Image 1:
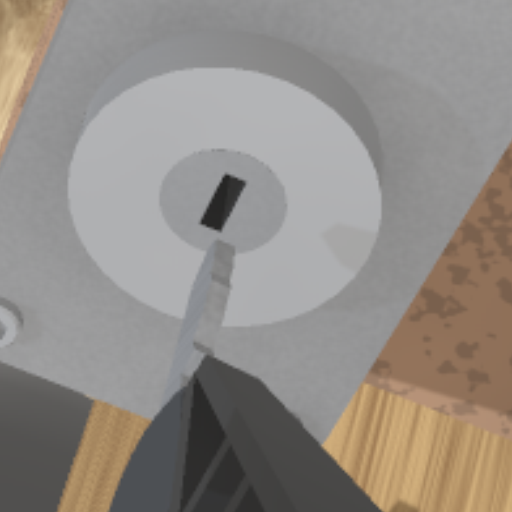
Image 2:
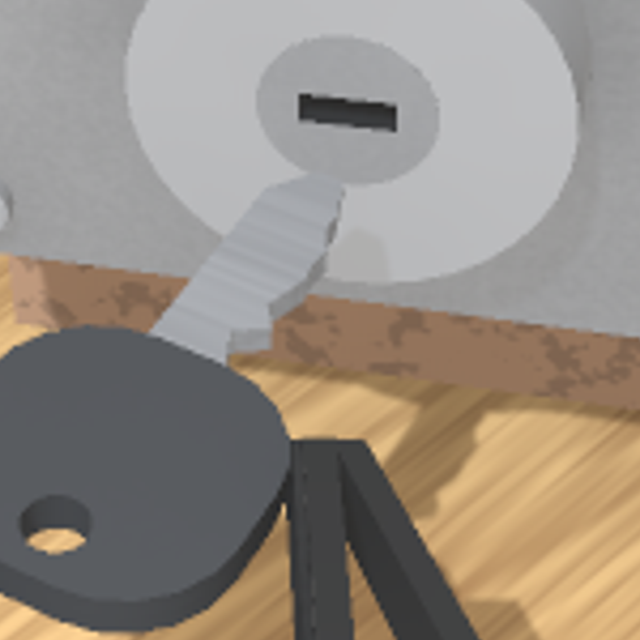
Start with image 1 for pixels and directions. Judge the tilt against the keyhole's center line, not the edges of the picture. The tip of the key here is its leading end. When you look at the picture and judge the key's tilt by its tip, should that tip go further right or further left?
The tip should go further left.
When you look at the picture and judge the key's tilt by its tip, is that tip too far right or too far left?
The tip is too far right.
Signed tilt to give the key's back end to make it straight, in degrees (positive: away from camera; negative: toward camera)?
-15°
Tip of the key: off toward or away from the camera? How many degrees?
Toward, 15°
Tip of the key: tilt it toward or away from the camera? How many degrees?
Away, 15°
